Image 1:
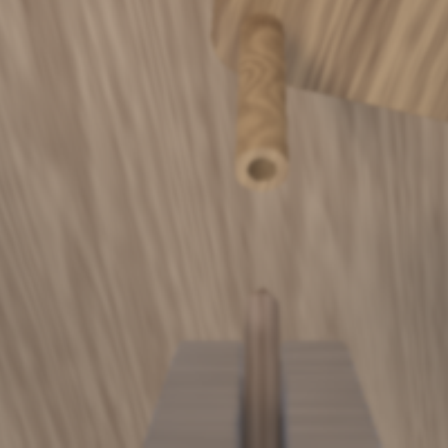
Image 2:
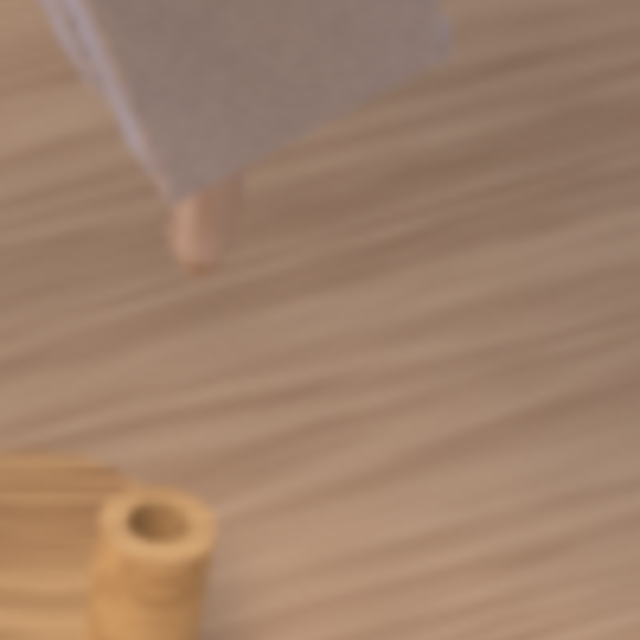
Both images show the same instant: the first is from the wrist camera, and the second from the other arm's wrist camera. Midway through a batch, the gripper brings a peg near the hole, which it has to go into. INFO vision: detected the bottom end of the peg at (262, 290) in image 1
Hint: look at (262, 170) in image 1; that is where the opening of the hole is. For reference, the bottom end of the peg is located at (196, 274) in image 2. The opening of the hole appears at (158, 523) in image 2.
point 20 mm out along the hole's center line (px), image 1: (262, 263)
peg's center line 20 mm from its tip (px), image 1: (262, 422)
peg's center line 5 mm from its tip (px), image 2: (204, 220)
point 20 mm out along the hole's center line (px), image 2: (188, 324)
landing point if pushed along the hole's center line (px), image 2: (159, 522)
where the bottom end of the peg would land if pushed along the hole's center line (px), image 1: (262, 170)
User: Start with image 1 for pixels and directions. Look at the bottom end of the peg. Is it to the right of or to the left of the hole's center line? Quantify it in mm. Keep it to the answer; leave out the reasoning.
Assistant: 0.0 mm
